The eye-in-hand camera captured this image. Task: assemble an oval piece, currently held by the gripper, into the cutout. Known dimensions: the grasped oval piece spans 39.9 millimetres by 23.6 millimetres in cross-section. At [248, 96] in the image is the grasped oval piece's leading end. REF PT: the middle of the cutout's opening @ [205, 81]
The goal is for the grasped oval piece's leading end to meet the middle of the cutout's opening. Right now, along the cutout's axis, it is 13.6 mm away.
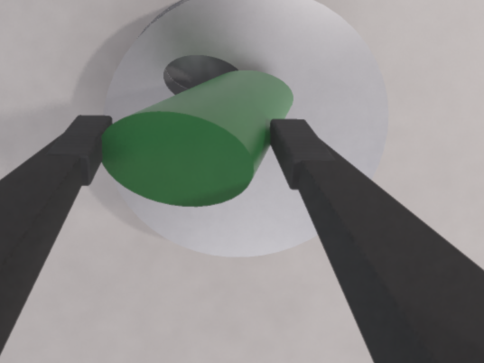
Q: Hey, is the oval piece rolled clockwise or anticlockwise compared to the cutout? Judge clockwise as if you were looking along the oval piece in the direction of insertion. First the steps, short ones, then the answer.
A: Across its leading end, its midline runs from [247, 120] to [250, 70]
Matched to the cutout, that would run from [242, 119] to [255, 71]
So it's rolled about 12° anticlockwise
=> anticlockwise
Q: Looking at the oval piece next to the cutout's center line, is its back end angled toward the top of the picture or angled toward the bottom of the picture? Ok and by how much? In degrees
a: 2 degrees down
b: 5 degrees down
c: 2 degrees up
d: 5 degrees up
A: d
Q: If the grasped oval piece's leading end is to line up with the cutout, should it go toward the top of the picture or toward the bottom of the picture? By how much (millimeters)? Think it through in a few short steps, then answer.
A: Leading end at [248, 96], cutout at [205, 81]
Gap along the axis ≈ 13.6 mm
Pushed straight in, it lands at [244, 88]
Its miss has a component of 7.5 px toward the bottom of the picture
Scale that way ≈ 2.01 px/mm
Offset = 7.5 / 2.01 = 3.7 mm
=> 3.7 mm up
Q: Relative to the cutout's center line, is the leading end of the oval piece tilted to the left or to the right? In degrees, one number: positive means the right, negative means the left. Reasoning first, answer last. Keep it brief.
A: Leading end at [248, 96]
50 mm back along its center line: [221, 118]
If it were straight, that would be at [271, 134]
The difference has a component of 49.7 px to the left
At about 2.89 px/mm, that's 49.7 / 2.89 = 17.2 mm
Its back end leans asin(17.2 / 50) = 20° that way, so its leading end points to the right
=> 20
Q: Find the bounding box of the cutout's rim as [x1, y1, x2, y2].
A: [163, 54, 246, 107]
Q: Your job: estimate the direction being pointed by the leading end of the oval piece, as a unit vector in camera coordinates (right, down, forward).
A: [0.32, -0.22, 0.92]
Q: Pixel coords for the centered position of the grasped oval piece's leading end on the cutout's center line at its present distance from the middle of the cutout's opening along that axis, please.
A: [207, 88]
